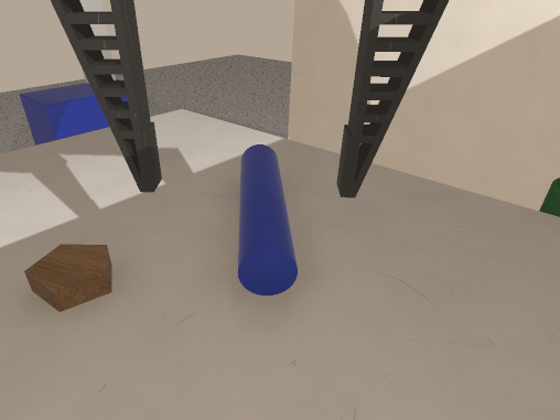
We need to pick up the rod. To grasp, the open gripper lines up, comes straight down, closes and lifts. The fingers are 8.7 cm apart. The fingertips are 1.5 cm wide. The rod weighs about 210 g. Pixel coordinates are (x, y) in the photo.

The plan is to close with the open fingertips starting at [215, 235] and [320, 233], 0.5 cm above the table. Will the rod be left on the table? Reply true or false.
false
